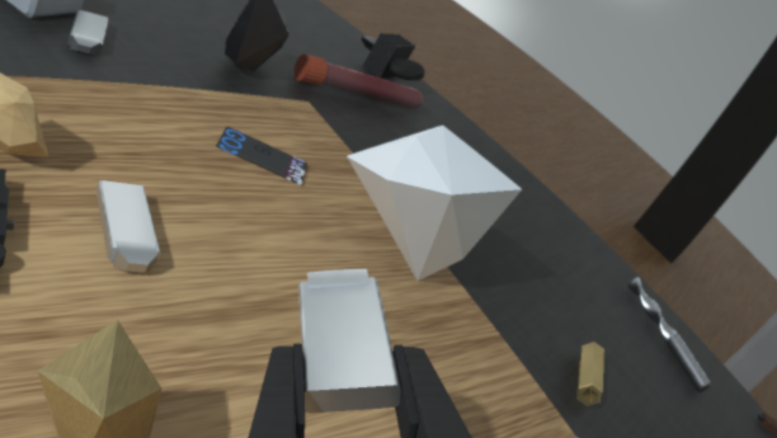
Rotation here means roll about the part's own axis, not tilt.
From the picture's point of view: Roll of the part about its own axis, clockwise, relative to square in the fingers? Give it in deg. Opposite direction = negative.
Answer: -5
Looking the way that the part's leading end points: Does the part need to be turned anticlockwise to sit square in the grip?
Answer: No
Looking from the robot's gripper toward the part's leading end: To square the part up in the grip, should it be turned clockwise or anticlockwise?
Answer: Clockwise
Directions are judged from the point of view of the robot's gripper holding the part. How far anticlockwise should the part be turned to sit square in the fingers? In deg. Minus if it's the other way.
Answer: -5
